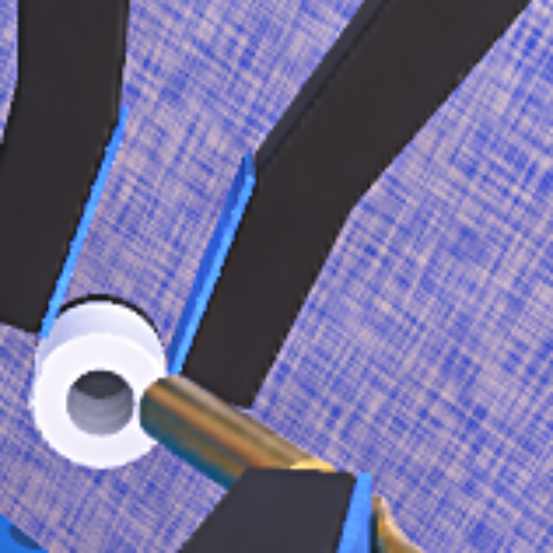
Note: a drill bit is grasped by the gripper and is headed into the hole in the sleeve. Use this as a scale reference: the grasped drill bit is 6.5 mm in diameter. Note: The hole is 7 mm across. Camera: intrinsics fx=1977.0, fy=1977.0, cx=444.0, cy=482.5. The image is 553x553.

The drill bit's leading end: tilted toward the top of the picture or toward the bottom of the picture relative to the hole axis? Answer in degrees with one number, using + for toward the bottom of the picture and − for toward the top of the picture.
-2.2
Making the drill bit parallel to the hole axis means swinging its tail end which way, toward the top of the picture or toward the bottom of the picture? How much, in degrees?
2.2° up
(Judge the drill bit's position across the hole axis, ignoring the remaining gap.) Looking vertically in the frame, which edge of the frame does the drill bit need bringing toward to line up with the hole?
The bottom edge
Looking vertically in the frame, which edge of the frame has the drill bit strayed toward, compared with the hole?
The top edge
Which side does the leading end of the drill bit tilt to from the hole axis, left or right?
left
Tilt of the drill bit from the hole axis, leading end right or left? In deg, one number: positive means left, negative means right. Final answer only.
19.5
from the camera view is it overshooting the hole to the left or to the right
to the right
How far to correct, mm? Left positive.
6 mm
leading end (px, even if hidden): (168, 407)
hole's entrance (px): (100, 403)
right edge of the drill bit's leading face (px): (194, 404)
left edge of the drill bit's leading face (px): (141, 411)
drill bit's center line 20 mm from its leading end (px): (255, 464)
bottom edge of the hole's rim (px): (102, 436)
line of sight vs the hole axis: 13.2°
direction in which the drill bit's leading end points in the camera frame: [-0.49, -0.27, 0.83]
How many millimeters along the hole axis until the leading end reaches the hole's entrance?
Can't tell exactly from nearly end-on: about 1 to 22 mm. A look from the side would settle it.
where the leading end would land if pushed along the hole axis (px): (161, 365)
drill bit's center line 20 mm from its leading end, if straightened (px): (176, 463)
